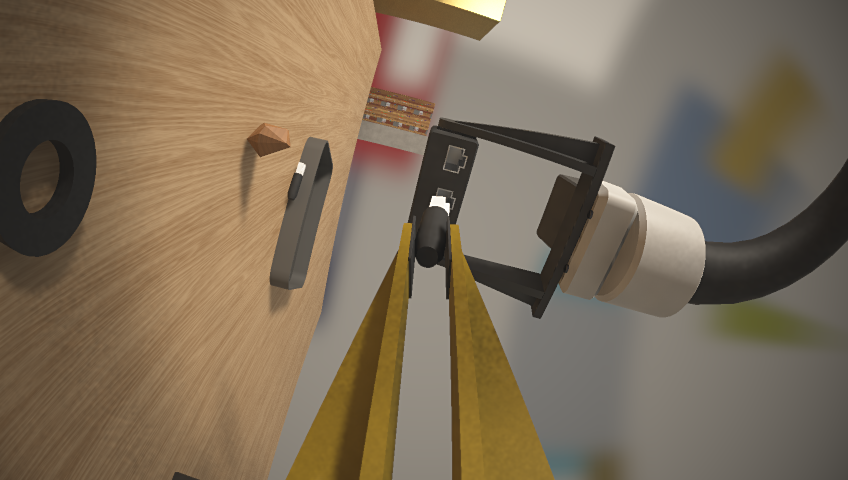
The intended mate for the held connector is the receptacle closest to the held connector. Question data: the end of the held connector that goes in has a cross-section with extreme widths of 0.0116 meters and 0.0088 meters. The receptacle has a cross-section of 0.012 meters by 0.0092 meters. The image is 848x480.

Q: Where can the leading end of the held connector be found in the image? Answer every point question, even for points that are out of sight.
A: (438, 206)

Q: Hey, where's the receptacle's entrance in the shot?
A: (442, 201)

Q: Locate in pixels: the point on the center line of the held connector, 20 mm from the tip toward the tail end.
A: (434, 224)

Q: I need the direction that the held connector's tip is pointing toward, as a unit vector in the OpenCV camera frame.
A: [0.13, -0.48, 0.87]

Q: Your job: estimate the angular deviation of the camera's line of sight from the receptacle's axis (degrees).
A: 20.0

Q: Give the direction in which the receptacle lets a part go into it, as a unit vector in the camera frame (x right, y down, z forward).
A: [0.07, -0.44, 0.89]

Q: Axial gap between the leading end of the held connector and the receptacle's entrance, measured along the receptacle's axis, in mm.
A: 9 mm

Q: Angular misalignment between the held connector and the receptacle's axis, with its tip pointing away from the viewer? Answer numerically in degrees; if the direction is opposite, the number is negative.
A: -2.8

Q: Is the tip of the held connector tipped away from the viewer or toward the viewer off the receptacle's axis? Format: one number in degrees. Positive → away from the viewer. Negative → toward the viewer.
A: -2.8

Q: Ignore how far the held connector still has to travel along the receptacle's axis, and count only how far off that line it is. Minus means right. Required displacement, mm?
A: -2 mm

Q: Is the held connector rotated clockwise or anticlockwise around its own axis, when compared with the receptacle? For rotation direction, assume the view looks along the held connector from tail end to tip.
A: anticlockwise

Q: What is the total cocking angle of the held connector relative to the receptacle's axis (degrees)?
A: 4.2
